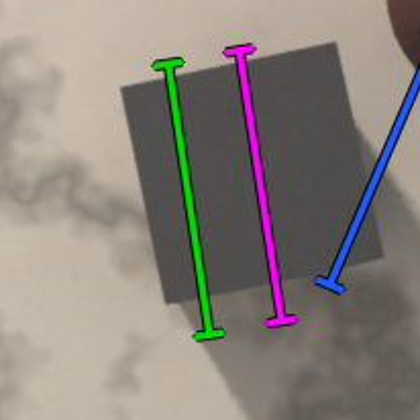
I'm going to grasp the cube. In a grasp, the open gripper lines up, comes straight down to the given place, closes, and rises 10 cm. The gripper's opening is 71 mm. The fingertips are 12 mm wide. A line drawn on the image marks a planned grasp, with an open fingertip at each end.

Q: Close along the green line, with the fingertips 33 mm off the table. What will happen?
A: It's held firmly, and lifts cleanly.
